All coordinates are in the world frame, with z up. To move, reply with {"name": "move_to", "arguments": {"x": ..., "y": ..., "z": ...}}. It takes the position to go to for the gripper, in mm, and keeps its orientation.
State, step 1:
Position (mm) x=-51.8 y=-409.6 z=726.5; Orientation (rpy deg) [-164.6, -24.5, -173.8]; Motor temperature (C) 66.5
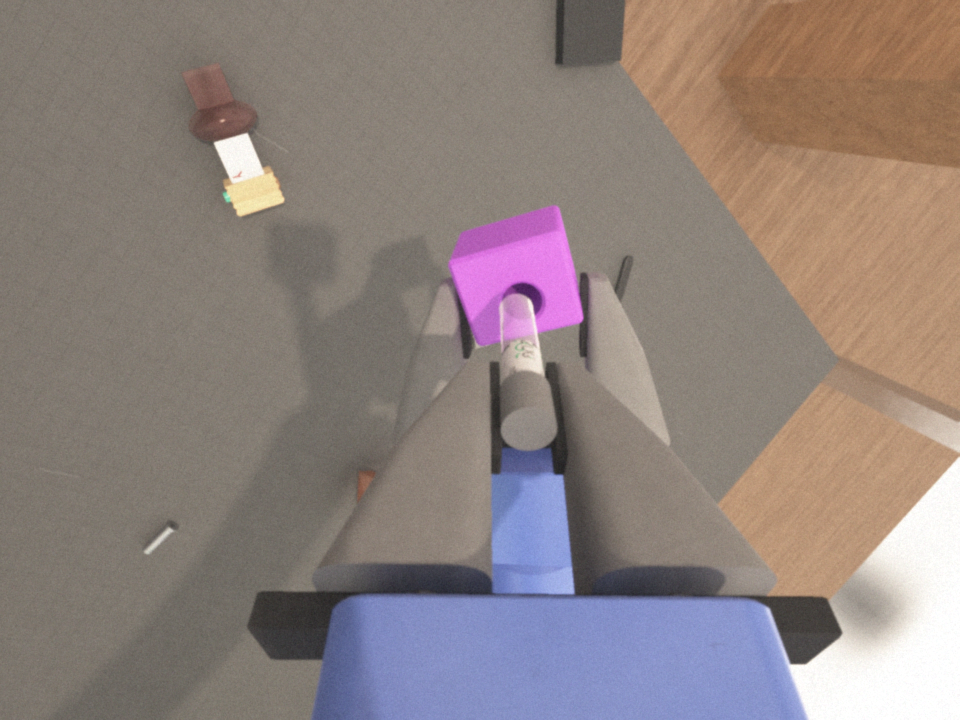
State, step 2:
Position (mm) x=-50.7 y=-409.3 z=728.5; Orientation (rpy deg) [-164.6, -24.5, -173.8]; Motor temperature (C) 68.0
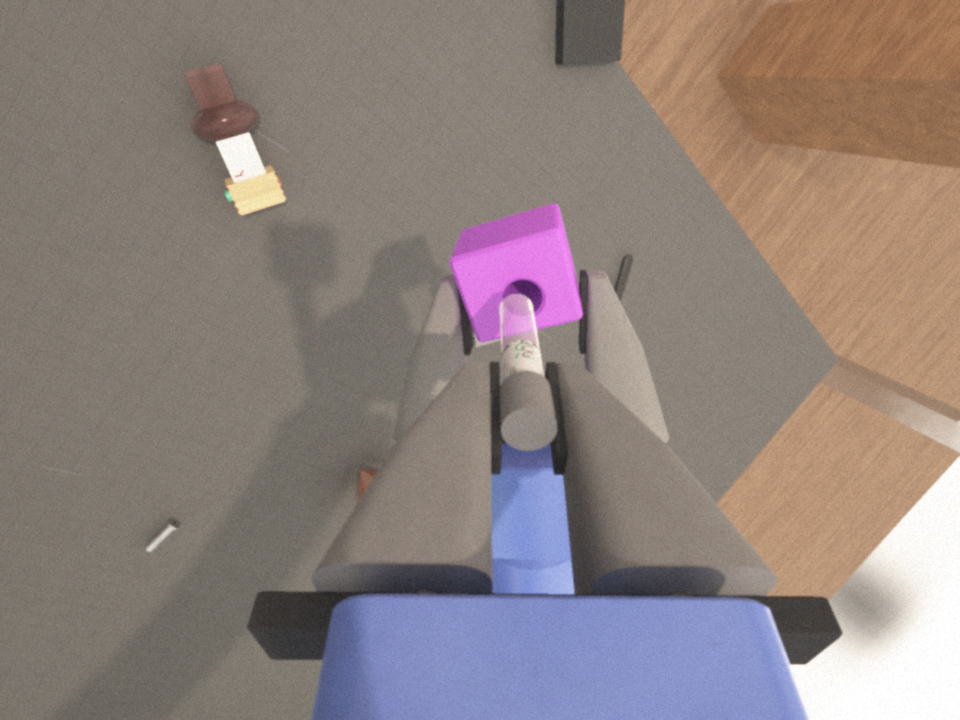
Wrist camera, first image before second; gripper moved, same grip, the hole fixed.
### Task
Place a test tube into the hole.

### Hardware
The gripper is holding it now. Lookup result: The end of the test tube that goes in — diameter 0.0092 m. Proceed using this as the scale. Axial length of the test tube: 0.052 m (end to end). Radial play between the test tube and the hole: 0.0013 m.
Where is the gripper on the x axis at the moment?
-50.7 mm

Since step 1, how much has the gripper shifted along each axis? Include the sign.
x=1.1 y=0.3 z=2.0

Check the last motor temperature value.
68.0 C
